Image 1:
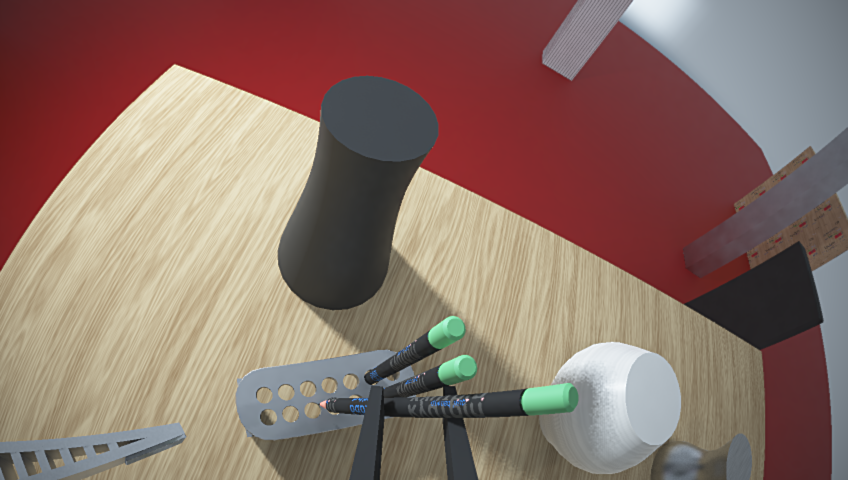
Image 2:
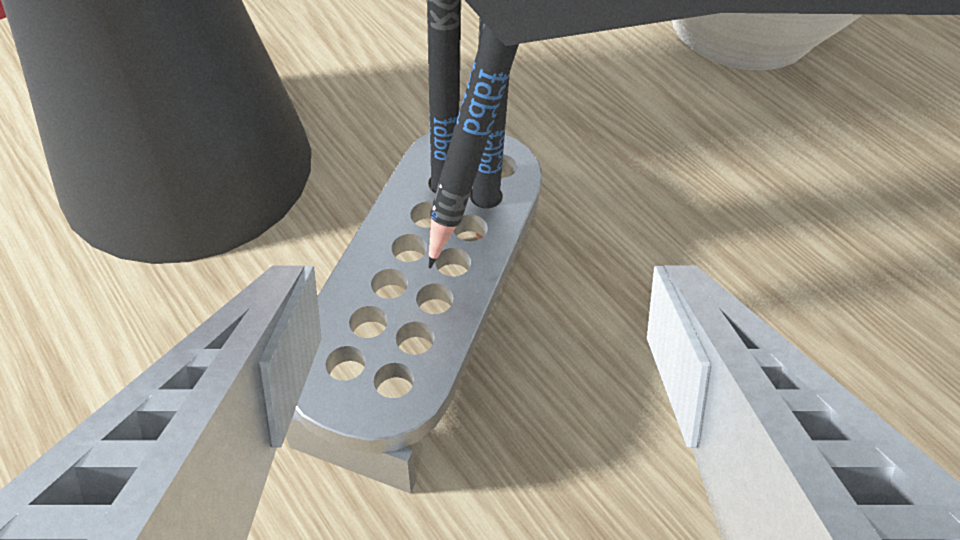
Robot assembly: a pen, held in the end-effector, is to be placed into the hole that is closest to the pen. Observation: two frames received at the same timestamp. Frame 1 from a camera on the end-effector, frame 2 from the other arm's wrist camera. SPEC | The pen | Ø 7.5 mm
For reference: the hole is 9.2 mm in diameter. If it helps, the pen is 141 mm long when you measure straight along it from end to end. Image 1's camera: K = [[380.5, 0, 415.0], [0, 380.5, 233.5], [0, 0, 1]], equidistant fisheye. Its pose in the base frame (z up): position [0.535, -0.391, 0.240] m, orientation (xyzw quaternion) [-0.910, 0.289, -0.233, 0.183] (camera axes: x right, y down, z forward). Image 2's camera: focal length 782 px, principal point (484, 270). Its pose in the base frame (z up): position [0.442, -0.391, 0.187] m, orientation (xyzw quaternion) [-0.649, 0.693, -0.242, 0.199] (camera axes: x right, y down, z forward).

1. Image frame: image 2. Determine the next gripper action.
Swing the pen's back end 15° to the left and 15° nearer to the camera, pivoting on its leading end. Shift the pen 1.0 mm to the right and 4.1 mm nearer to the camera. Then push it straight in.
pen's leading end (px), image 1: (318, 404)
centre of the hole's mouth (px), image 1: (312, 410)
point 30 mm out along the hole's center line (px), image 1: (317, 408)
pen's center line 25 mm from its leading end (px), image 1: (341, 405)
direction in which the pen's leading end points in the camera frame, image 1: [-0.63, 0.34, 0.69]
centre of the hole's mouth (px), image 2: (434, 298)
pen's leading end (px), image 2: (429, 267)
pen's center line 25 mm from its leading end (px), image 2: (456, 182)
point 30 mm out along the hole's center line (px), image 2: (432, 220)
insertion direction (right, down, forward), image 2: [-0.04, 0.59, 0.80]
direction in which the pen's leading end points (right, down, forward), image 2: [-0.28, 0.76, 0.59]
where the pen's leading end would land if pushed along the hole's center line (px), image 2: (430, 285)
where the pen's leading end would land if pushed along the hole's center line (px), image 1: (317, 404)
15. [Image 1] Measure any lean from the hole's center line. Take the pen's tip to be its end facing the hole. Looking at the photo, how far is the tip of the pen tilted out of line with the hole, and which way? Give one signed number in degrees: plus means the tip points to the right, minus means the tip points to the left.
-21°
